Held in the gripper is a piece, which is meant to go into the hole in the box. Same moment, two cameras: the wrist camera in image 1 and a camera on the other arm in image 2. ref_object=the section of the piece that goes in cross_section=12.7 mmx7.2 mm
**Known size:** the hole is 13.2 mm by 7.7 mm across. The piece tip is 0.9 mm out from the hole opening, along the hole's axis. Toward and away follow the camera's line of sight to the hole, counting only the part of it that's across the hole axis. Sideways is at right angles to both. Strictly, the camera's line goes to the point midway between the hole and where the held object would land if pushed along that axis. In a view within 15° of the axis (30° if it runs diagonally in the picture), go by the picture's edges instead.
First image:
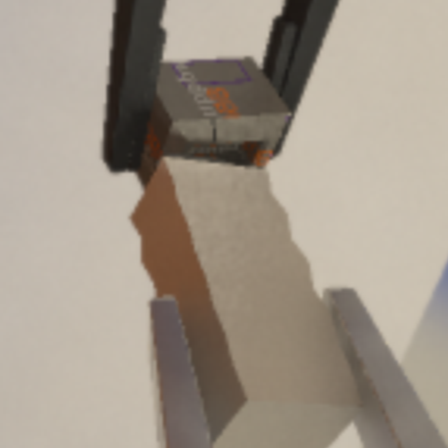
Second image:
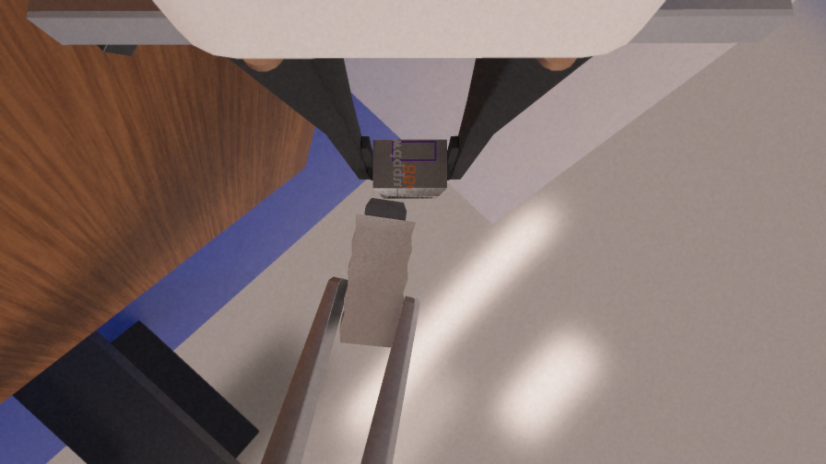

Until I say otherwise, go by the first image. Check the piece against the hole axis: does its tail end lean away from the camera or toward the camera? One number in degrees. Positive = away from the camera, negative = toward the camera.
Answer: -4
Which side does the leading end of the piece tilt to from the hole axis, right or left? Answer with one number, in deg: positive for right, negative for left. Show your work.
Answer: Leading end at (188, 167)
30 mm back along its center line: (246, 329)
If it were straight, that would be at (274, 326)
The difference has a component of 25.6 px left
At about 7.1 px/mm, that's 25.6 / 7.1 = 3.6 mm
Its tail end leans asin(3.6 / 30) = 7° that way, so its leading end points right
Answer: 7
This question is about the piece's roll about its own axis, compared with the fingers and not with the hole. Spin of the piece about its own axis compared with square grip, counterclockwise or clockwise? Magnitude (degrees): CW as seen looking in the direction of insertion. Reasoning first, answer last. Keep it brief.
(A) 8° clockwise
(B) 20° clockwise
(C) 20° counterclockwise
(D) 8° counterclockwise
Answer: Across its leading end, its midline runs from (160, 164) to (215, 171)
Square in the fingers, that would run from (158, 171) to (218, 164)
So it's rolled about 20° clockwise
Answer: B
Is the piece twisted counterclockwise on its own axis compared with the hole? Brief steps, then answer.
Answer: Across its leading end, its midline runs from (160, 164) to (215, 171)
Matched to the hole, that would run from (159, 167) to (217, 168)
So it's rolled about 7° clockwise
Answer: No
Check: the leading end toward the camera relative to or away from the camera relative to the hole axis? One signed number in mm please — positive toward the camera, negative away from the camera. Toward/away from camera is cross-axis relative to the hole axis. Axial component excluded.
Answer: 4.5
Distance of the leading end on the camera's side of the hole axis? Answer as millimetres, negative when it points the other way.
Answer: 4.5
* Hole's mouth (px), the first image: (224, 161)
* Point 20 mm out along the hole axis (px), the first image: (281, 259)
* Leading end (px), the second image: (386, 200)
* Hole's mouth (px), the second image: (409, 197)
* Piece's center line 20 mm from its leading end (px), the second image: (378, 262)
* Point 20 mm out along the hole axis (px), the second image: (409, 260)
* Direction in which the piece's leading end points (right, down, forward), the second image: [0.14, -0.99, -0.03]
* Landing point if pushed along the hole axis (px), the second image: (386, 197)
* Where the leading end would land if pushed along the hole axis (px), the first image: (186, 163)
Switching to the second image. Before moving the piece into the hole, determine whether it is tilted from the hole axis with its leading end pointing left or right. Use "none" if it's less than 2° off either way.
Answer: Right
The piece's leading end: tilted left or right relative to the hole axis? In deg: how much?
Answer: 8° right
